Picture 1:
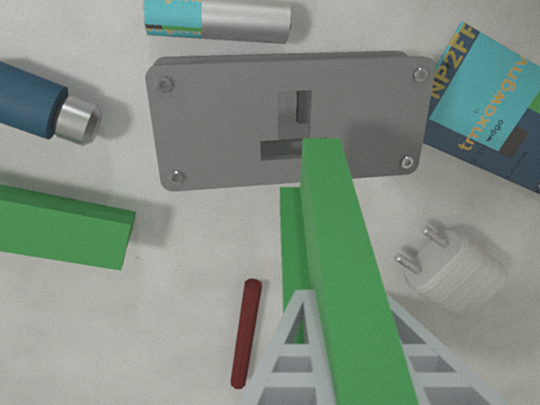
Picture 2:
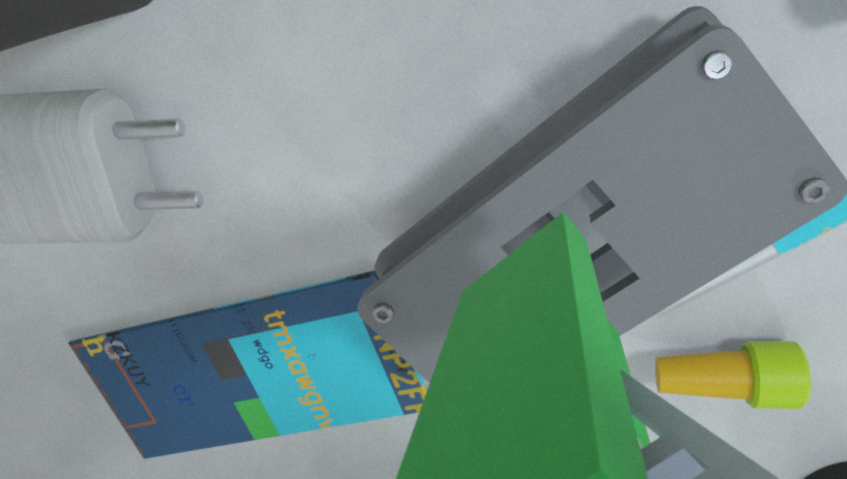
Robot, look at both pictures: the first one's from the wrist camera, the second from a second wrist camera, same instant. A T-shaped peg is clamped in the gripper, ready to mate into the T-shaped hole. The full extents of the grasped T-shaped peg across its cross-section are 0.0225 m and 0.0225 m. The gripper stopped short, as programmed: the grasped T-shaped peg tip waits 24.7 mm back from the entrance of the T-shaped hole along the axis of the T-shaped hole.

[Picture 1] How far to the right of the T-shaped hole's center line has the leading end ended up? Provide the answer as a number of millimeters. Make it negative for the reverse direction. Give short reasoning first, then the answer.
Leading end at (318, 172), T-shaped hole at (294, 126)
Gap along the axis ≈ 24.7 mm
Pushed straight in, it lands at (299, 145)
Its miss has a component of 6.1 px to the right
Scale that way ≈ 2.84 px/mm
Offset = 6.1 / 2.84 = 2.1 mm
Final answer: 2.1

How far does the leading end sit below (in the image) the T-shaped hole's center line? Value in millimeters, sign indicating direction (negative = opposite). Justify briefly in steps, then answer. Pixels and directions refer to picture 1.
Leading end at (318, 172), T-shaped hole at (294, 126)
Gap along the axis ≈ 24.7 mm
Pushed straight in, it lands at (299, 145)
Its miss has a component of 20.1 px toward the bottom of the picture
Scale that way ≈ 2.81 px/mm
Offset = 20.1 / 2.81 = 7.2 mm
Final answer: 7.2

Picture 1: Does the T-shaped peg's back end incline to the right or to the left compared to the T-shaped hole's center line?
left

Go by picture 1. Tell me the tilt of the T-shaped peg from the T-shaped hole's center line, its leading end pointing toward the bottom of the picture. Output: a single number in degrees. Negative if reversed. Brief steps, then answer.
Leading end at (318, 172)
50 mm back along its center line: (344, 316)
If it were straight, that would be at (391, 277)
The difference has a component of 40.3 px toward the bottom of the picture
At about 4.27 px/mm, that's 40.3 / 4.27 = 9.4 mm
Its back end leans asin(9.4 / 50) = 11° that way, so its leading end points toward the top of the picture
Final answer: -11

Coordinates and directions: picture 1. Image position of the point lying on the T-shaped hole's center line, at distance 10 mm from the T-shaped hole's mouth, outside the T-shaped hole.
(300, 134)

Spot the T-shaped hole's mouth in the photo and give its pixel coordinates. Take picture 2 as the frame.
(581, 254)

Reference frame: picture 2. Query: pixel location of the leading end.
(553, 301)

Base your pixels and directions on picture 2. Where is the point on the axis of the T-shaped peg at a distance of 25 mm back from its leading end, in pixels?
(555, 358)

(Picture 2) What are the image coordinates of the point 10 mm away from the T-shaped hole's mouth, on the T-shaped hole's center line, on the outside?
(584, 279)

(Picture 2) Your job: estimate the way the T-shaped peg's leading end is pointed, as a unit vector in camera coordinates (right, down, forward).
[0.16, -0.23, 0.96]

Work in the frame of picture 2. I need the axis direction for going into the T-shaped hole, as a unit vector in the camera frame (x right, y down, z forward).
[0.15, -0.46, 0.88]

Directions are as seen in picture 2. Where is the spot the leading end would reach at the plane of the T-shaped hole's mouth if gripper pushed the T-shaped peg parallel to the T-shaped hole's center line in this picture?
(551, 236)
